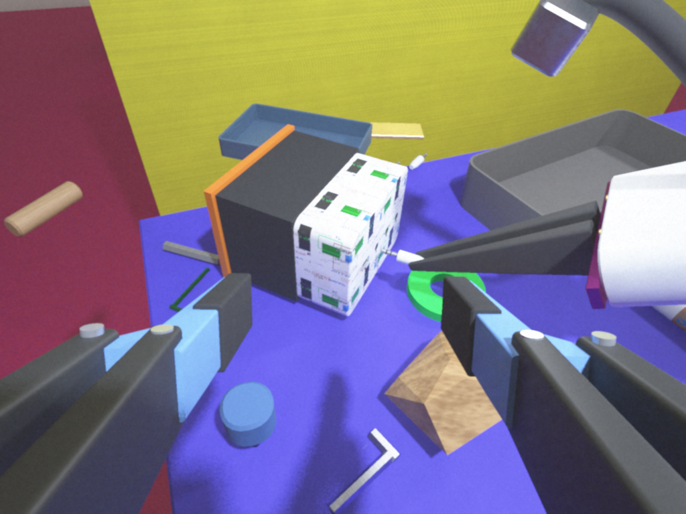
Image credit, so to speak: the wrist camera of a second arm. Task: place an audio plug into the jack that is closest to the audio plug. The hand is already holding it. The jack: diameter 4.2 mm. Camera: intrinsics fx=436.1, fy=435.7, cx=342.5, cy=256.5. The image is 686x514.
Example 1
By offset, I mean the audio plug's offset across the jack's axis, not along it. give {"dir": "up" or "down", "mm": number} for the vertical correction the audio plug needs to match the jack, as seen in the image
{"dir": "up", "mm": 2}
